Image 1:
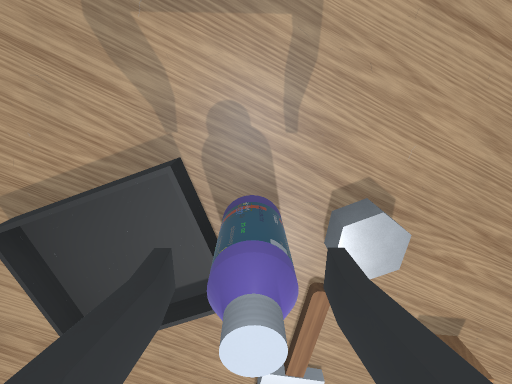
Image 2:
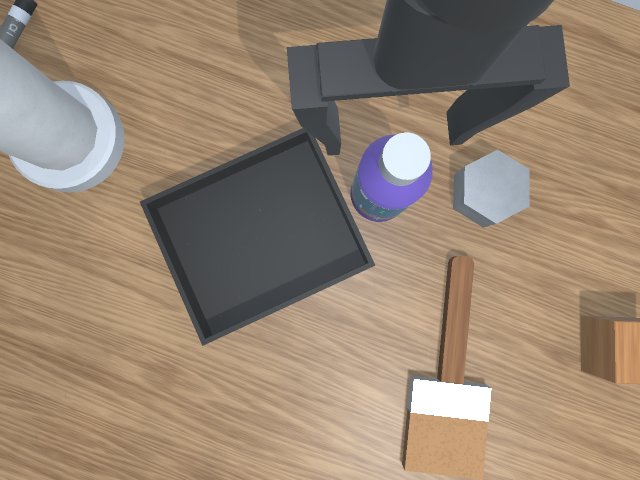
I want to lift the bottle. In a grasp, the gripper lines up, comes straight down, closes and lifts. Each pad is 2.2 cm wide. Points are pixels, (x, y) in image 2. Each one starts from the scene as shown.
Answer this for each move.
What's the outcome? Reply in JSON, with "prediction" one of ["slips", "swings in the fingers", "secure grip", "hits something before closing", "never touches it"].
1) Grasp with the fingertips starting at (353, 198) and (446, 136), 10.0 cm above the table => {"prediction": "secure grip"}
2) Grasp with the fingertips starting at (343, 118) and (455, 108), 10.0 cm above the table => {"prediction": "never touches it"}
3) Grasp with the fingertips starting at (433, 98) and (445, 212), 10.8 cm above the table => {"prediction": "slips"}
